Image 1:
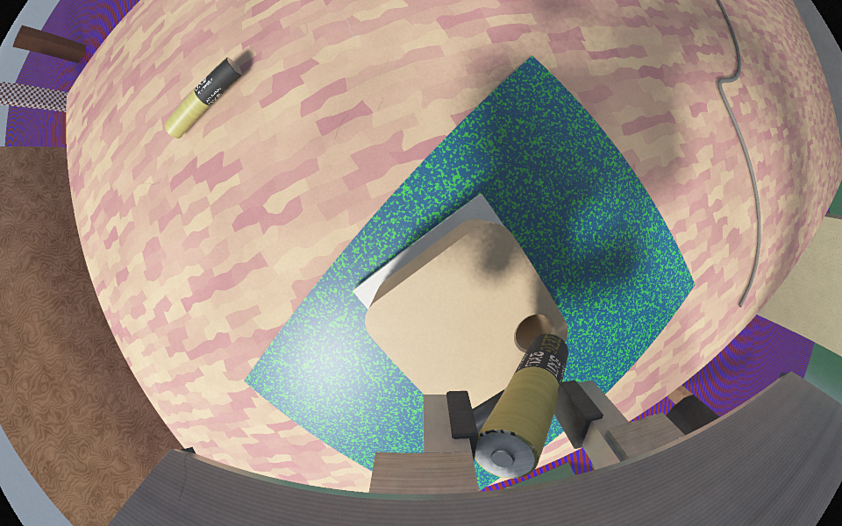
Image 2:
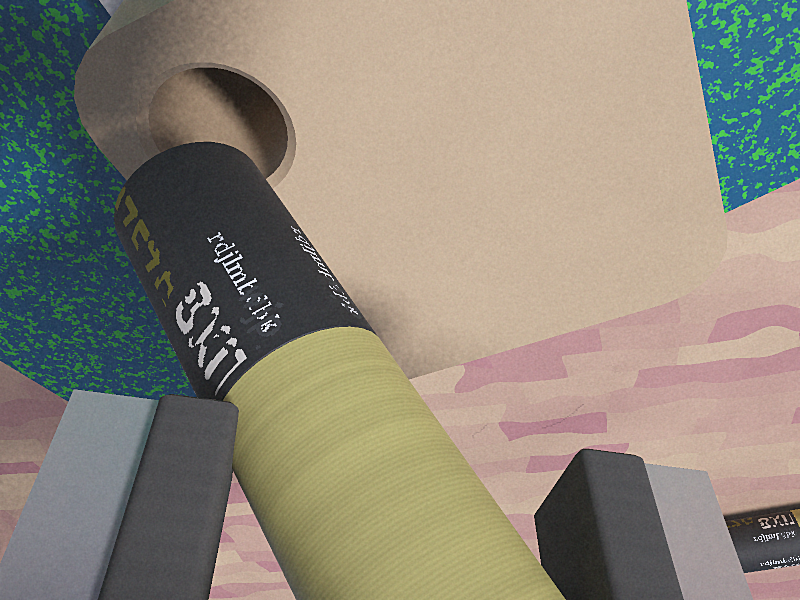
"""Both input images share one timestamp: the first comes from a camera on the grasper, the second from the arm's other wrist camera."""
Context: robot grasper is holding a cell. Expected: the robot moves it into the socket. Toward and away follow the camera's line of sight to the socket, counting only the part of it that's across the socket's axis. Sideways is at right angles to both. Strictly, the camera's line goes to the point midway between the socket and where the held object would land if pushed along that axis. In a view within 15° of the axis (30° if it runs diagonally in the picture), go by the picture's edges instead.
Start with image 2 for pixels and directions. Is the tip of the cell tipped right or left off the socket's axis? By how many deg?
31 degrees left
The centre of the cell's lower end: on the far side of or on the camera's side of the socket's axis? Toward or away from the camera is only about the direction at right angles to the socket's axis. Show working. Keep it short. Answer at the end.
Image 2: tip at [191, 204], socket at [217, 137]
Image 1: tip at [548, 352], socket at [534, 333]
Let g be the gap along the axis, d the offset away from image 2's camera, and s the offset to the right in image 2
s ≈ -0.2 mm
In image 2 it looks 8.7 mm out along the axis: 0.56 g + 0.83 d = 8.7
In image 1 it looks 10.3 mm out along the axis: 0.55 g - 0.45 d - 0.7 s = 10.3
Solving: g = 17.4 mm, d = -1.3 mm
So: Camera's side
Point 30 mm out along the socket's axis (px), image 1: [560, 364]
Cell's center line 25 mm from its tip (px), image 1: [537, 381]
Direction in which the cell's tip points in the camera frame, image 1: [0.53, -0.17, 0.83]
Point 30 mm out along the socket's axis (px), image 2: [166, 282]
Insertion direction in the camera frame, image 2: [0.00, -0.69, 0.72]
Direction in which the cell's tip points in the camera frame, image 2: [-0.52, -0.67, 0.53]
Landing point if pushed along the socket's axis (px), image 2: [217, 129]
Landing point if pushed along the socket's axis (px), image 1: [534, 335]
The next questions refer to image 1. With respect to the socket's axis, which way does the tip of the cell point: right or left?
Right
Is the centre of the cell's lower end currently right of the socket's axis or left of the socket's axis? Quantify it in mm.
0.8 mm left
